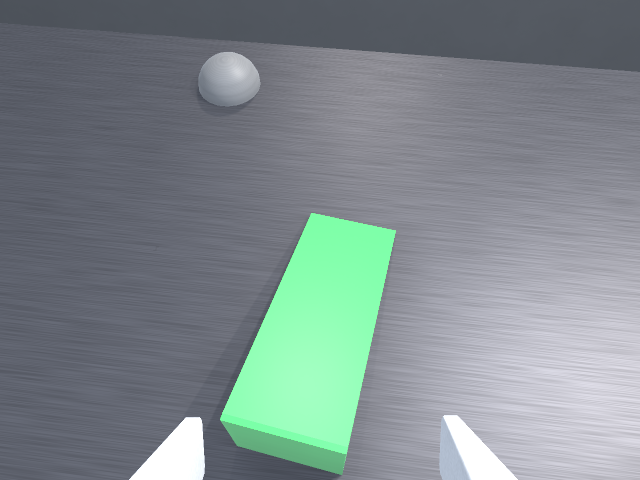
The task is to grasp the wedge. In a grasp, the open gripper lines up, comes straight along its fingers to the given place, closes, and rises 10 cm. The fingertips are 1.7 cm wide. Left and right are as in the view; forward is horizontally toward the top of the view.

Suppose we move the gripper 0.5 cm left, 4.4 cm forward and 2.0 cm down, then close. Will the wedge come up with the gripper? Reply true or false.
false
